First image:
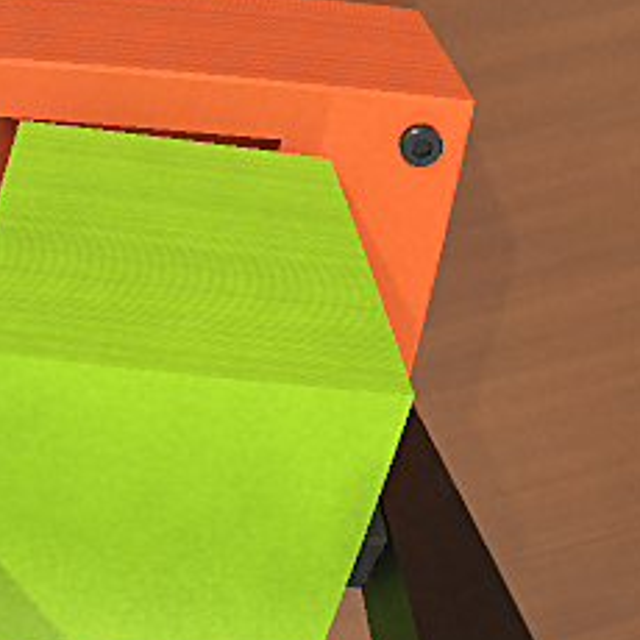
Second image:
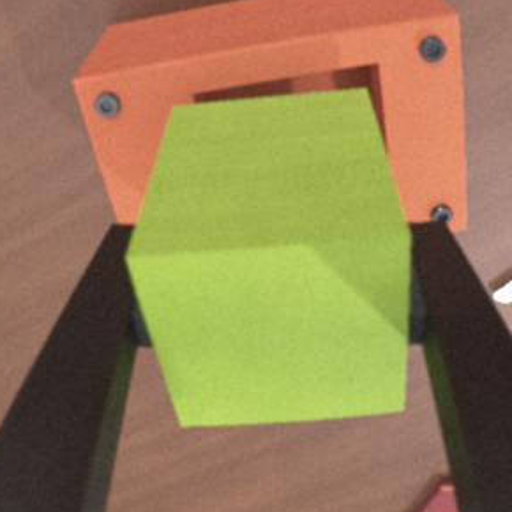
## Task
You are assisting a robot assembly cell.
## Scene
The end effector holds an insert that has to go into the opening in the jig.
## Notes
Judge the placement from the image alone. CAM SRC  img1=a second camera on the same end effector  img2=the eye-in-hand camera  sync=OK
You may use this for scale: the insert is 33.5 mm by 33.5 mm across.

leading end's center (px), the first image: (155, 273)
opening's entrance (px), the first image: (120, 257)
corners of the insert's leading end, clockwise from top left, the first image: (20, 120), (330, 159), (271, 403), (0, 374)
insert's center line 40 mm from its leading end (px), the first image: (158, 524)
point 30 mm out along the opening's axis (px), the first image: (97, 422)
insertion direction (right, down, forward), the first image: [0.03, -0.49, 0.87]
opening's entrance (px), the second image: (299, 160)
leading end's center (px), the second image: (278, 179)
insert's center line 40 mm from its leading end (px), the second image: (280, 337)
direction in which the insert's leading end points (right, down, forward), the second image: [-0.01, -0.47, 0.88]
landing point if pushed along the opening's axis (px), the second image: (277, 168)
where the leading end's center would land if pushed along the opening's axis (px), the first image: (157, 253)
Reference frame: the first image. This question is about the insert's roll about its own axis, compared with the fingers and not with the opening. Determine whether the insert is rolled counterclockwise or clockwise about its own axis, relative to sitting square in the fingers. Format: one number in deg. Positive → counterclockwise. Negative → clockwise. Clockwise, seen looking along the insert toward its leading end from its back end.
5
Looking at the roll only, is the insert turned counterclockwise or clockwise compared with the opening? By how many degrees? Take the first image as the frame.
clockwise, 4°
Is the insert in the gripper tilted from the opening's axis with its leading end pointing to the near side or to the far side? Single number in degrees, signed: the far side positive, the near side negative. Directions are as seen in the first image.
1
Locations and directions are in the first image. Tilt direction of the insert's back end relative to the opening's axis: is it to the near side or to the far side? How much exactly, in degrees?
near side, 1°
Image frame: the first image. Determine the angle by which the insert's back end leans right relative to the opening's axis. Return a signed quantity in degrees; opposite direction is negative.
3
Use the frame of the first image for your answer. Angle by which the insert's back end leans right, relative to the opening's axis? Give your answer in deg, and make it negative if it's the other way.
3
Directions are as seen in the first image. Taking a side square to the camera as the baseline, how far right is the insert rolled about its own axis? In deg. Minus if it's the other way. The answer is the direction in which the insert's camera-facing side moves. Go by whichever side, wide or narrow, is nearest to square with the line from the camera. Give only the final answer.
8
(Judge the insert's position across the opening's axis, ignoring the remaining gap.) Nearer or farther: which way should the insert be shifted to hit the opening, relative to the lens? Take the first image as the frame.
Farther
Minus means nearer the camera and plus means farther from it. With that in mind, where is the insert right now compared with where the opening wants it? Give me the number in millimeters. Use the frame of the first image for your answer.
-1.1 mm
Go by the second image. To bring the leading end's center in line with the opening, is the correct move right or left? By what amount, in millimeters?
right, 4.3 mm
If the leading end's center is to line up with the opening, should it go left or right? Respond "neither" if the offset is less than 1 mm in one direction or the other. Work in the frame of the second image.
right
